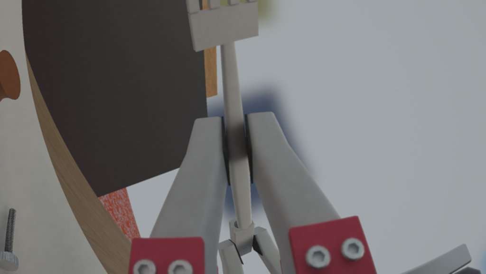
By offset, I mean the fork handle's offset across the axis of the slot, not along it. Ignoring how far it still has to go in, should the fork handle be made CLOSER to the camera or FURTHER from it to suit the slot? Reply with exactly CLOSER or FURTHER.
FURTHER

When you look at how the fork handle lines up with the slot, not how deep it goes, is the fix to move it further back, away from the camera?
Yes

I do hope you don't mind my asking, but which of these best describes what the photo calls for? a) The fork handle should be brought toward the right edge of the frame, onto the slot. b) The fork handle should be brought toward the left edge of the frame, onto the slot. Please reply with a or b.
b

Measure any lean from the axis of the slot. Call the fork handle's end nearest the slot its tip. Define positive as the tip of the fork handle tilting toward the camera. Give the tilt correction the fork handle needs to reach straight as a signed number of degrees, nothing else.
1.7

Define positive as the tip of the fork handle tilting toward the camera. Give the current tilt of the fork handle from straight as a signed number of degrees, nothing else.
-1.7

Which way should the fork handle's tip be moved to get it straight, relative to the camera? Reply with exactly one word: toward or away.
toward

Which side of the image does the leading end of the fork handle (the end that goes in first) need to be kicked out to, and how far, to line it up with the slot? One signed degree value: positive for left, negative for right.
3.3°

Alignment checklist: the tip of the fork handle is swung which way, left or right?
right

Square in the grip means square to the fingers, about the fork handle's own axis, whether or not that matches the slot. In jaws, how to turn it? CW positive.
+23.7°

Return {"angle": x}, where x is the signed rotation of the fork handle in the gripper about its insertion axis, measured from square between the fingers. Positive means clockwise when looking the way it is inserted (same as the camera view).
{"angle": -23.7}
